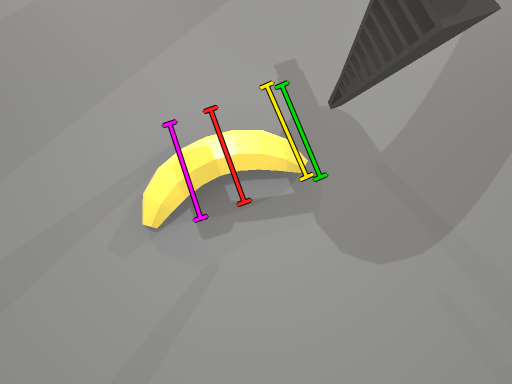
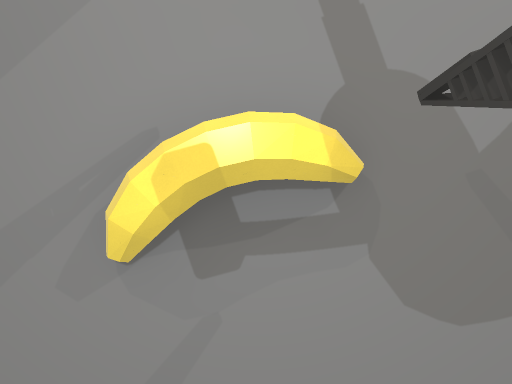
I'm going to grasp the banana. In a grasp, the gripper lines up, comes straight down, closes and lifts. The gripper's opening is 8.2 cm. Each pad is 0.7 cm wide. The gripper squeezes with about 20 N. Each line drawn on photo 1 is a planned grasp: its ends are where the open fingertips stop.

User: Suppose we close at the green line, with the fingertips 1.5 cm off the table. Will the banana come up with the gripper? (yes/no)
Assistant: no
